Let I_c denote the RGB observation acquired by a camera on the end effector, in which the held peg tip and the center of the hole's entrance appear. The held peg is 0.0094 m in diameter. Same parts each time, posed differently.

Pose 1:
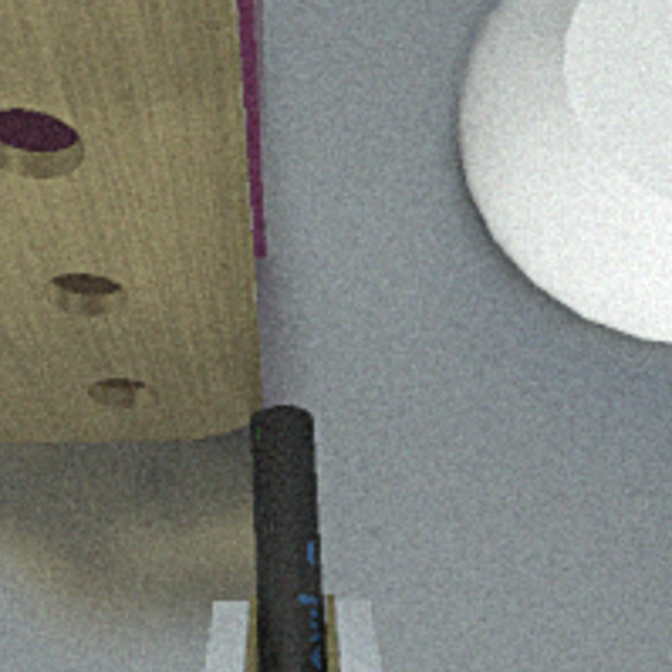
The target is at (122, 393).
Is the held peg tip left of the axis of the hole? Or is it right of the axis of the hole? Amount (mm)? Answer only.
Right, 22.4 mm

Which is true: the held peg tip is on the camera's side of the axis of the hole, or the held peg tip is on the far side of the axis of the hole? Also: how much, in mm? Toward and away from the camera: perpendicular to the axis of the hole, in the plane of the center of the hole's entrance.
Far side, 6.1 mm

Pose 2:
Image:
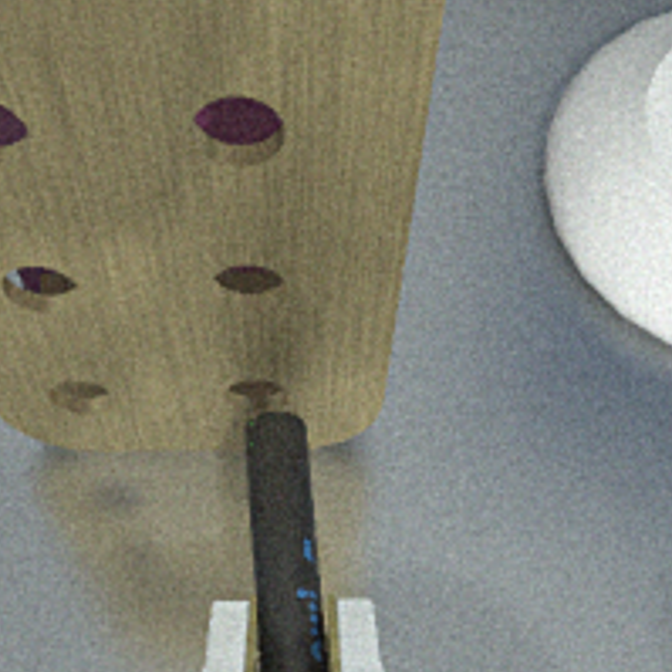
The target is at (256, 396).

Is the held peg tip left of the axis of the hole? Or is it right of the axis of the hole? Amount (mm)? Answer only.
Right, 2.8 mm

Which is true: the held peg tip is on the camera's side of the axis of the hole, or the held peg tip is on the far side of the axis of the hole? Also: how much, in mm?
Far side, 0.1 mm

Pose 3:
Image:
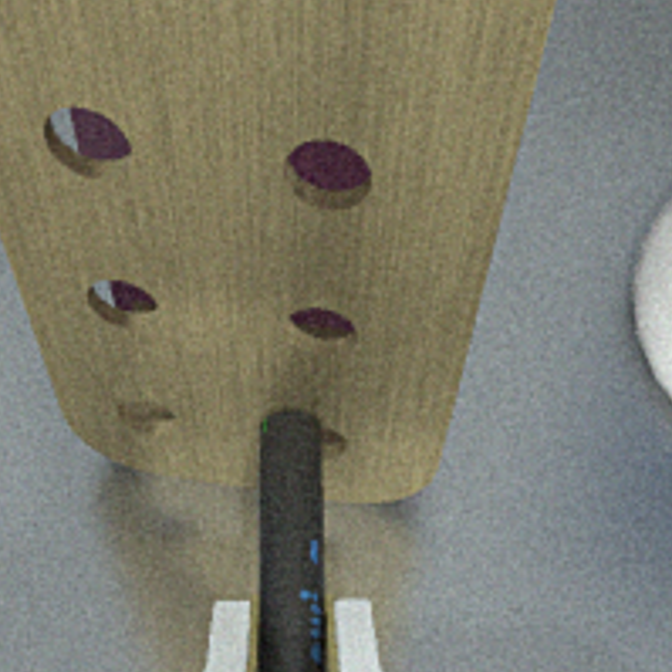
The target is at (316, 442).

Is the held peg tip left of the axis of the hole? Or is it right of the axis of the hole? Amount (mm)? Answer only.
Left, 4.3 mm

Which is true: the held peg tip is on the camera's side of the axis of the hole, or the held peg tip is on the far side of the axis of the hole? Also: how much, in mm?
Camera's side, 5.0 mm

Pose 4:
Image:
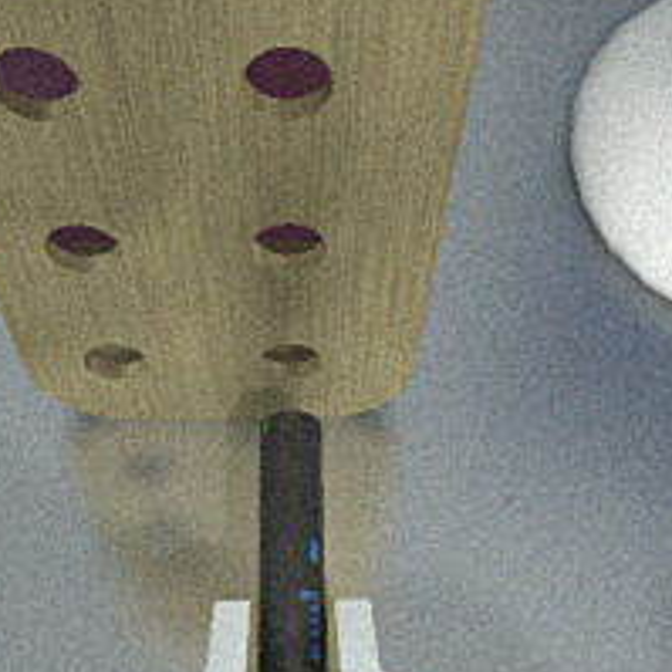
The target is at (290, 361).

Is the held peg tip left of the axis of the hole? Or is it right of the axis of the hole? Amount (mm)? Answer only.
0.0 mm

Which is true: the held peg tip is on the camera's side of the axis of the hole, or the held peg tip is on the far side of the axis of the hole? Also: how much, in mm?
0.0 mm

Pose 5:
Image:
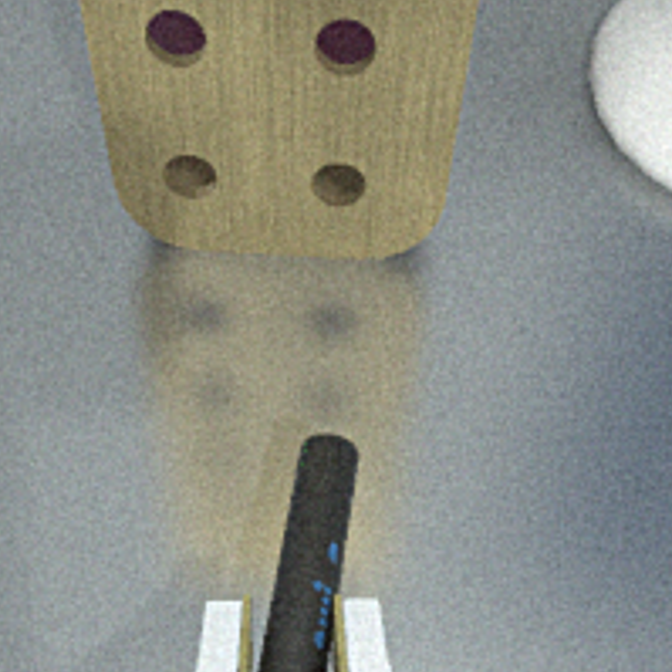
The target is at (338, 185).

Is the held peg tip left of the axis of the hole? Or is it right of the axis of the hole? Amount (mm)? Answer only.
Right, 1.4 mm

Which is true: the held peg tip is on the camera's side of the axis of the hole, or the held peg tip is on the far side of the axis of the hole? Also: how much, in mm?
Camera's side, 0.1 mm

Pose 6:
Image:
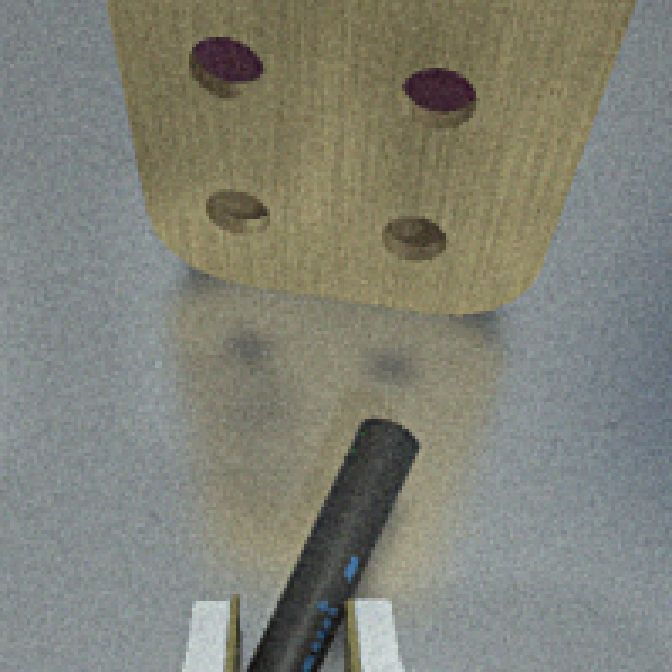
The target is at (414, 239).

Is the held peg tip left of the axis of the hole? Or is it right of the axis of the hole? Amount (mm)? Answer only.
Right, 1.3 mm

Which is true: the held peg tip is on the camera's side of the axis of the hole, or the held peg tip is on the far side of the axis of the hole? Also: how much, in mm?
Far side, 6.4 mm

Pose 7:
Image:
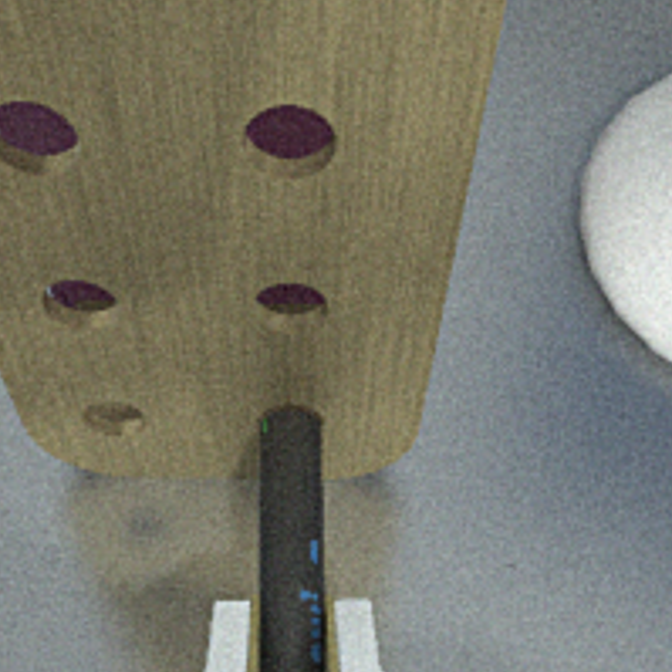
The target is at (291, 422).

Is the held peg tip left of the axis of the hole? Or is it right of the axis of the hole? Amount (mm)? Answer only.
Left, 0.1 mm

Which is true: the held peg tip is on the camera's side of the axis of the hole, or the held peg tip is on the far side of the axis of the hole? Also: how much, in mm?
Camera's side, 0.1 mm
